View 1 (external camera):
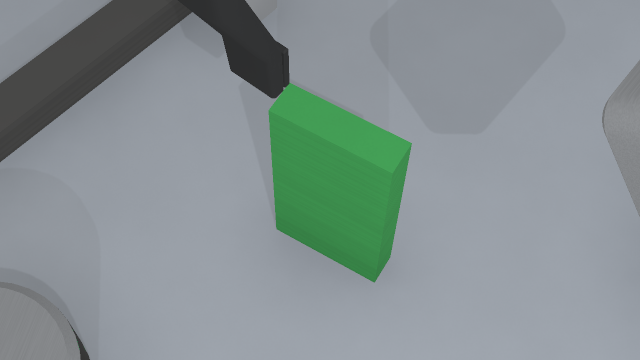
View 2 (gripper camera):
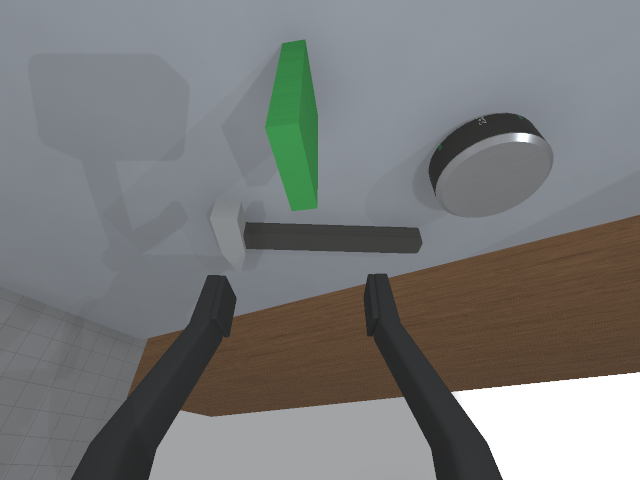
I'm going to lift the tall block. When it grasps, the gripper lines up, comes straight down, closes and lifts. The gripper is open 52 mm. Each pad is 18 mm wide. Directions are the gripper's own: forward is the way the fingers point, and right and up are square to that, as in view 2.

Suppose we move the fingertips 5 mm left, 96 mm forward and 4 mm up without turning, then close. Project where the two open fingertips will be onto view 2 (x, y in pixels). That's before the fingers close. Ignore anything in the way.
(250, 138) and (340, 137)

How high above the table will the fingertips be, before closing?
63 mm

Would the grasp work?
Yes

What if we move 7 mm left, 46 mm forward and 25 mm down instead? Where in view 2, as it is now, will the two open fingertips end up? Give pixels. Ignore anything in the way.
(245, 235) and (340, 234)

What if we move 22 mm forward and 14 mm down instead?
(247, 260) and (357, 259)
